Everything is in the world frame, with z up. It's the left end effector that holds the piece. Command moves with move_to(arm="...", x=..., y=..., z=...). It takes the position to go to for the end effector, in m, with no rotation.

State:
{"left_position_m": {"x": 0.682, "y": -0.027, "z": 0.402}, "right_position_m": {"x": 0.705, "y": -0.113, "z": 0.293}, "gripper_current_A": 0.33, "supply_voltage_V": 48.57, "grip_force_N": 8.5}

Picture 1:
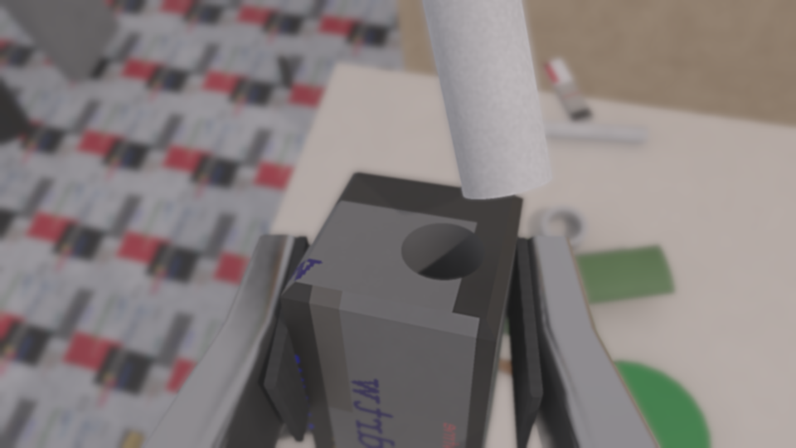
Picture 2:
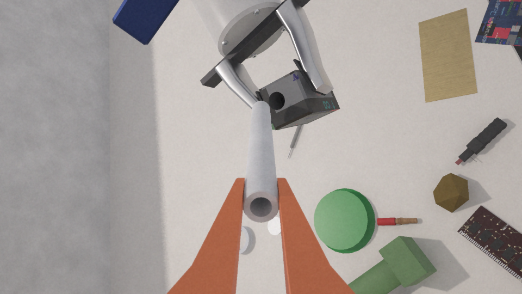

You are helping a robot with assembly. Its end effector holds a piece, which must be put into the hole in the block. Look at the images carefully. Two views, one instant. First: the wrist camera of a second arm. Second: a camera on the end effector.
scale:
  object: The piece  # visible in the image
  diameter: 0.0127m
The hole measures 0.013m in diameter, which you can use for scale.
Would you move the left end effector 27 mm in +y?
move_to(arm="left", x=0.682, y=0.000, z=0.402)
